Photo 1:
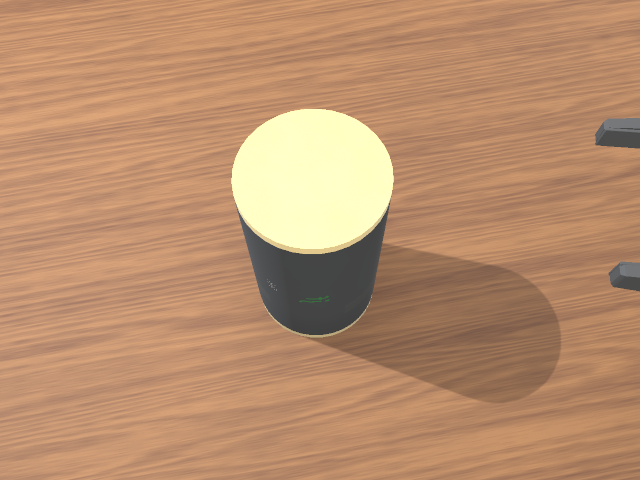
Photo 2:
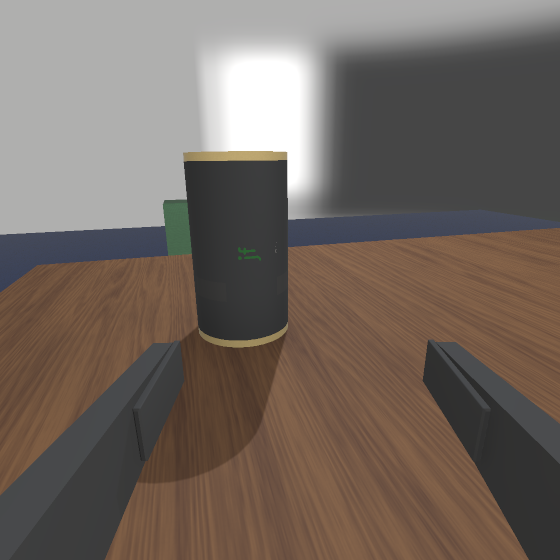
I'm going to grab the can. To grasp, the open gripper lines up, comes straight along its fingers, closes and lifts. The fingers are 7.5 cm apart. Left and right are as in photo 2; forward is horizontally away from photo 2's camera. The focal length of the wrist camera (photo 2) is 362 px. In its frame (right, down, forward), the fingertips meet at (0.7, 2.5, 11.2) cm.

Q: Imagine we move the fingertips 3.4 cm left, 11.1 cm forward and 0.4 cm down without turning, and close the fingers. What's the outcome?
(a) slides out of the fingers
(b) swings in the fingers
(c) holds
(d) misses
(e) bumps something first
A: d

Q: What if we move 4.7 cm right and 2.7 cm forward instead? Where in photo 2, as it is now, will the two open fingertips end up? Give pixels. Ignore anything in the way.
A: (323, 322) and (521, 321)

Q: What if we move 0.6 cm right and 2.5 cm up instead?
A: (196, 285) and (456, 284)
